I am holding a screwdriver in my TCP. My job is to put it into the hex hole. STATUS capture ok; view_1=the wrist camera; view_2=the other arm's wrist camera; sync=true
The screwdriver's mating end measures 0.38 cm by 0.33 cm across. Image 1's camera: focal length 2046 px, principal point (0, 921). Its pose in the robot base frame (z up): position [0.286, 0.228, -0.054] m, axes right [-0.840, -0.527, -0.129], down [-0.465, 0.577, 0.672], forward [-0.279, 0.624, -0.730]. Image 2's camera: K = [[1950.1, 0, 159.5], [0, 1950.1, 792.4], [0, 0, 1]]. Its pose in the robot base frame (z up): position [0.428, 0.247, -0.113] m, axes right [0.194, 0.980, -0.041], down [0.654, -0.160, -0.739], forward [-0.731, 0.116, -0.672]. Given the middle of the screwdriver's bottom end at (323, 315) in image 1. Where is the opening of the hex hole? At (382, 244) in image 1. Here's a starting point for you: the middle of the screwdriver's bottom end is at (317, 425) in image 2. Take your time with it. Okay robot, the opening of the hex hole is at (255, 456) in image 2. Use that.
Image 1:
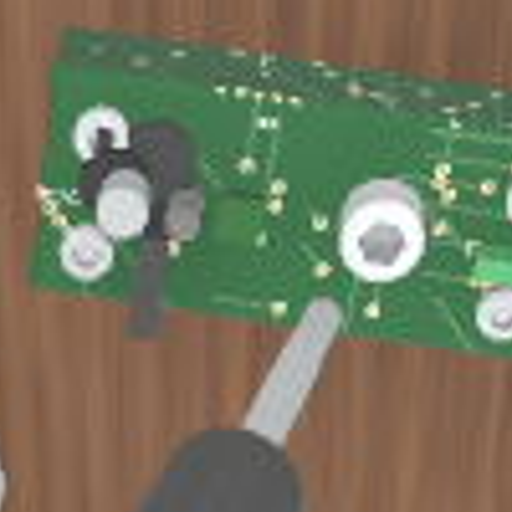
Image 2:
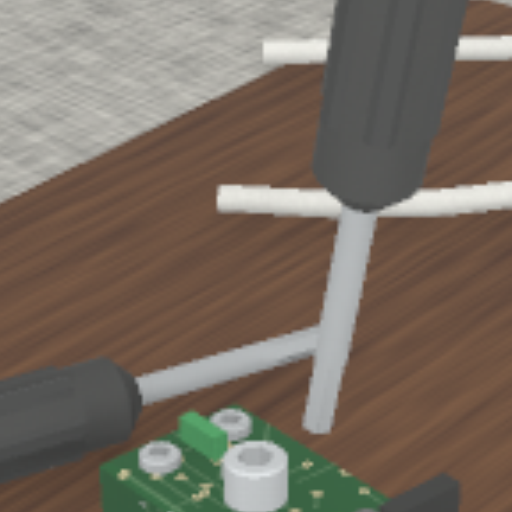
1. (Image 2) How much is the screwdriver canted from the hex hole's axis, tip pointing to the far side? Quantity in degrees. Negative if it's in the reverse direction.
9
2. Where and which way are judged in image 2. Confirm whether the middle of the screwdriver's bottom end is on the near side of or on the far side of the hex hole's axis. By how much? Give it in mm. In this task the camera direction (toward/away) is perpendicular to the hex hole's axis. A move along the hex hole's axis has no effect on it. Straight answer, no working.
0.7 mm to the far side
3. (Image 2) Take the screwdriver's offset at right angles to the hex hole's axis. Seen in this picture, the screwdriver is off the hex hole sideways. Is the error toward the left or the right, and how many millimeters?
Toward the right, 7.4 mm
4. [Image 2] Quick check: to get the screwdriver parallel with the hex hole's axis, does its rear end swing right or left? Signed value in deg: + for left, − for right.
8
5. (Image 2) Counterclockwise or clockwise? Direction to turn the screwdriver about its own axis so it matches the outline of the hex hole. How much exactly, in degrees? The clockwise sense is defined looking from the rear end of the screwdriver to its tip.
Unclear from this view: probably between 16° clockwise and 15° counterclockwise. I'd look again from closer, or from another side.
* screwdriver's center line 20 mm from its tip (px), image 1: (274, 411)
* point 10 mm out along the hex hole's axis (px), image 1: (383, 291)
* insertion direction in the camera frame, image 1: [0.13, -0.67, 0.73]
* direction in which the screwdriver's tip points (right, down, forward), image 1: [0.33, -0.63, 0.70]
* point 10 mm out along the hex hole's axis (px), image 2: (254, 383)
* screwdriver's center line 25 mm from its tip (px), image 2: (351, 249)
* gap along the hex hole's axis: 3.8 mm
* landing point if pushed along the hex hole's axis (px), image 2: (316, 453)
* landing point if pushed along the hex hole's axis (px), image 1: (323, 297)
